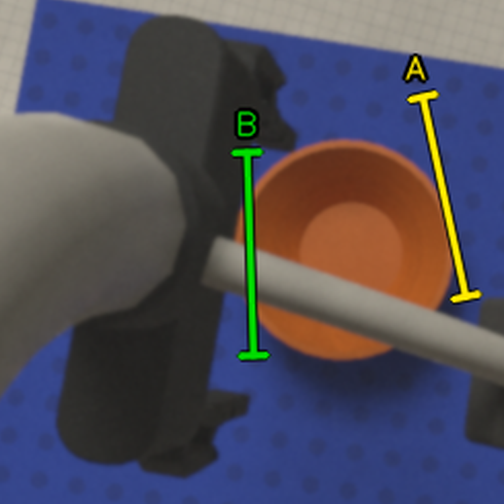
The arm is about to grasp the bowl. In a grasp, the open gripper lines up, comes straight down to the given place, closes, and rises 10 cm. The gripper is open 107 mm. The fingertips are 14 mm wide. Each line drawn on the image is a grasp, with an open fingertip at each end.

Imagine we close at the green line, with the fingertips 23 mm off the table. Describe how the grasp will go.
It slips out as the fingers close.
